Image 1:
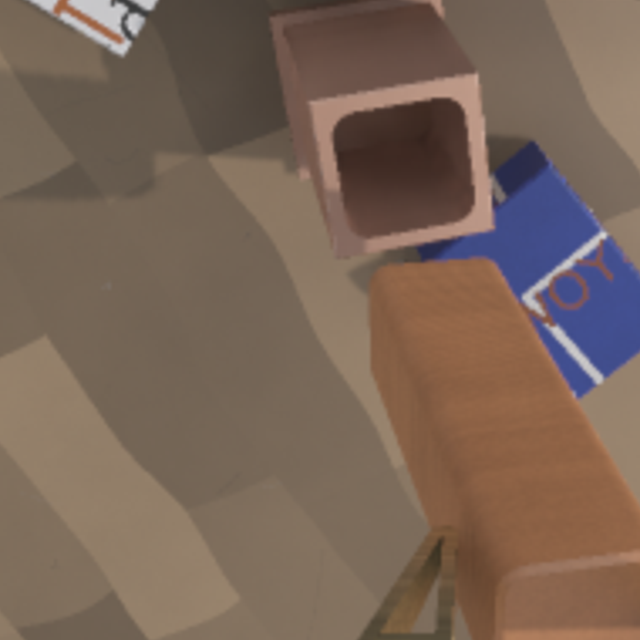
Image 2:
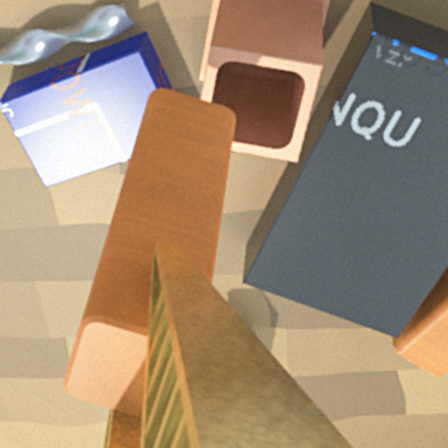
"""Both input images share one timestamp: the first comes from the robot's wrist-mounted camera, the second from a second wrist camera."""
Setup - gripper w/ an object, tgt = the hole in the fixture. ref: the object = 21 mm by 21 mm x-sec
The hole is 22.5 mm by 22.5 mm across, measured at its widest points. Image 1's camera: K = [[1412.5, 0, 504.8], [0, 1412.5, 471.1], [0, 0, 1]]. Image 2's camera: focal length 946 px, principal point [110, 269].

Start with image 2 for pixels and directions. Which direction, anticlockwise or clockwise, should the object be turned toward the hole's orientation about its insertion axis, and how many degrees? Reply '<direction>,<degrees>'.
anticlockwise,8

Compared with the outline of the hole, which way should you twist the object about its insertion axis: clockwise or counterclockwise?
Twist it counterclockwise.
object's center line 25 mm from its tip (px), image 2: [170, 192]
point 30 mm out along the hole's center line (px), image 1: [439, 243]
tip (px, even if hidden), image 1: [433, 319]
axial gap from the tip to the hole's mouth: 23.3 mm
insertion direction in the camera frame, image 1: [-0.23, -0.54, 0.81]
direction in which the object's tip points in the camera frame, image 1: [-0.26, -0.54, 0.80]
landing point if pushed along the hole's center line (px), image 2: [193, 89]

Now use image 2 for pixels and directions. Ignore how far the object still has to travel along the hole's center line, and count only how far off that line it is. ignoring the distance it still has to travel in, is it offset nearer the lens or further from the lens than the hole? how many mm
nearer the lens, 2.0 mm

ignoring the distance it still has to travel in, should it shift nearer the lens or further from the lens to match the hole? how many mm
further from the lens, 2.0 mm
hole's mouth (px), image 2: [254, 106]
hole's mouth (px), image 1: [405, 169]

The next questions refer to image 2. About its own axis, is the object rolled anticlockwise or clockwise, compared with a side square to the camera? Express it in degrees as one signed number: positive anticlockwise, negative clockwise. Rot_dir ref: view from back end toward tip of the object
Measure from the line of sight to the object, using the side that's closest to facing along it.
-5
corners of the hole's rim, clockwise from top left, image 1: [328, 116], [463, 93], [477, 218], [349, 242]
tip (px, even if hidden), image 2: [183, 133]
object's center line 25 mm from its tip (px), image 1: [470, 395]
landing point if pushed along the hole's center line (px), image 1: [408, 257]
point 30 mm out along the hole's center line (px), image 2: [248, 166]

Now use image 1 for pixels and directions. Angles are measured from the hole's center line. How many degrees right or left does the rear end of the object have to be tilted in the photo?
2° left.

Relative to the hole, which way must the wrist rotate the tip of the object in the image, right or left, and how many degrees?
Right, 2 degrees
